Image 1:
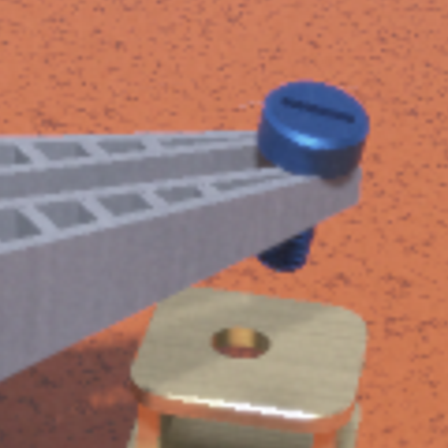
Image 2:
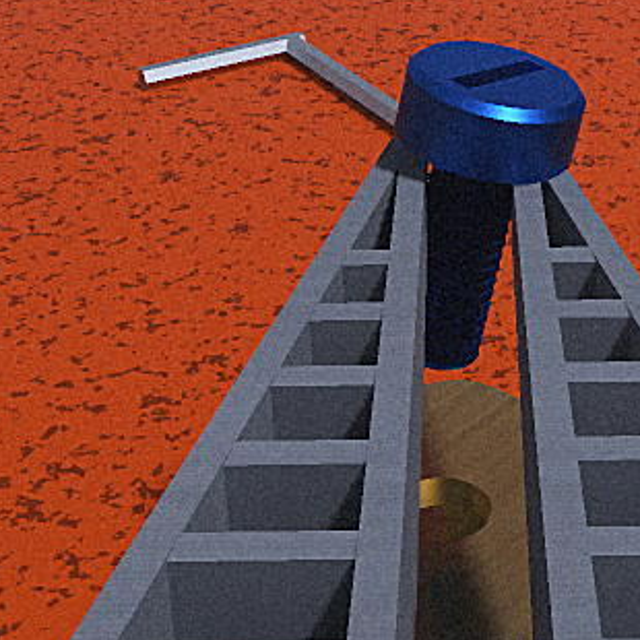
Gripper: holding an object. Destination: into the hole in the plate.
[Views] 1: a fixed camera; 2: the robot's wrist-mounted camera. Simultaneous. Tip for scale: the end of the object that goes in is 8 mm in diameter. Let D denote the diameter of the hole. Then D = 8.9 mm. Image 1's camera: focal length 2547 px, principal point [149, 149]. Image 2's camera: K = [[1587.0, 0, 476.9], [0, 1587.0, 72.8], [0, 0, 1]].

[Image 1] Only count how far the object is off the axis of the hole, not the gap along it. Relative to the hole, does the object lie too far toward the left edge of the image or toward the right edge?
It lies too far toward the right edge.
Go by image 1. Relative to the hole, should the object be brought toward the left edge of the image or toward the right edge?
It should be brought toward the left edge.
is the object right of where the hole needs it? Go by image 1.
yes
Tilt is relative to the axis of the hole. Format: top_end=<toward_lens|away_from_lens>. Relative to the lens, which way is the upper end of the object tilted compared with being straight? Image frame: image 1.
top_end=toward_lens
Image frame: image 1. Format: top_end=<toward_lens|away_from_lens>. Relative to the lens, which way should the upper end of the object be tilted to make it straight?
top_end=away_from_lens
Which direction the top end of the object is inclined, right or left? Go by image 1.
It is inclined to the right.
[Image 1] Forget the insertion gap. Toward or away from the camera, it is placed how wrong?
Too far away from the camera
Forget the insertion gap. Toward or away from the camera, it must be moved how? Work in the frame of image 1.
Toward the camera
